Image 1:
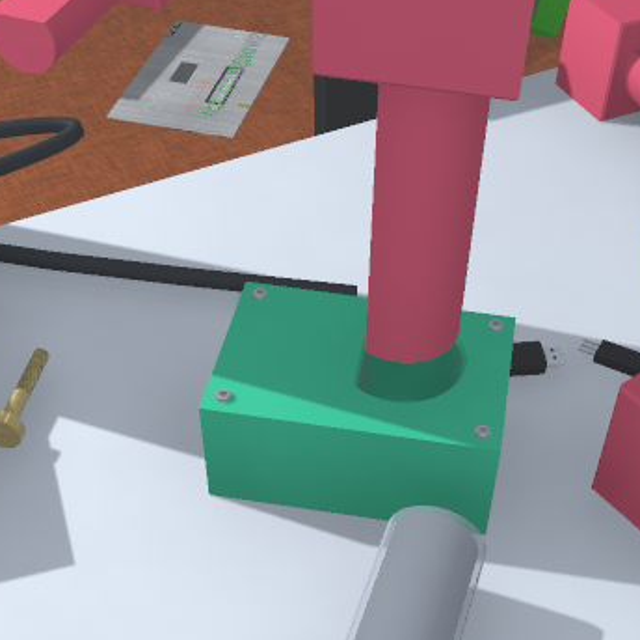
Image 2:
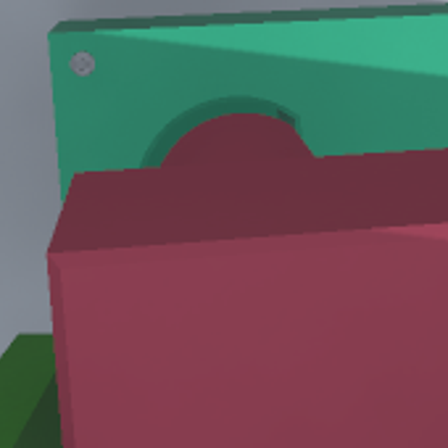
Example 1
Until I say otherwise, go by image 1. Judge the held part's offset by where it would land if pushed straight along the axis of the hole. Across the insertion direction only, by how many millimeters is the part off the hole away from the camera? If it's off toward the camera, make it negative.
-2 mm

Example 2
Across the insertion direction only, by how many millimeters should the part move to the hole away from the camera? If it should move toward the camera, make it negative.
+2 mm

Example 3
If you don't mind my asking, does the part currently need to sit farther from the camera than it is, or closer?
farther
